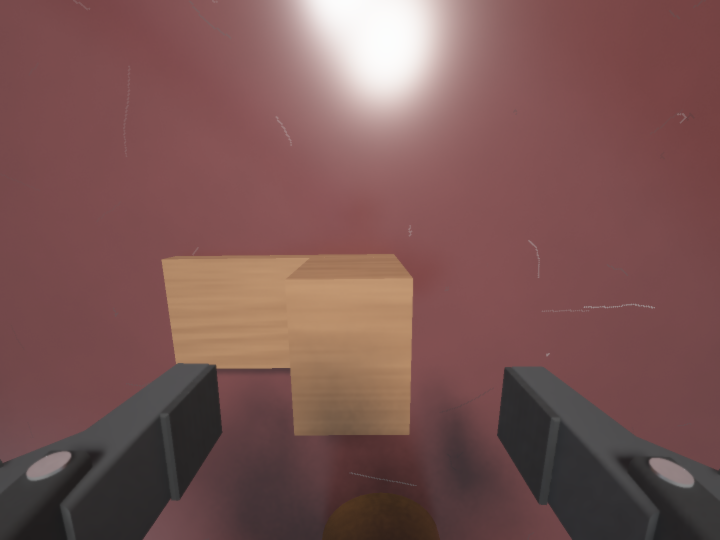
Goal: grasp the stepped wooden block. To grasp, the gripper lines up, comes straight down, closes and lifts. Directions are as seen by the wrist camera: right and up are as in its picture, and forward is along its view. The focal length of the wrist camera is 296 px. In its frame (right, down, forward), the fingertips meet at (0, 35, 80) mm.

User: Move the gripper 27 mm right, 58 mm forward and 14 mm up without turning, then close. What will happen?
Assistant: A finger hits the stepped wooden block on the way in.

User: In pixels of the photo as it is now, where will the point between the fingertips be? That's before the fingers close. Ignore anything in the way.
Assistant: (416, 316)

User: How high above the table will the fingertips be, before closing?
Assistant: 11 mm
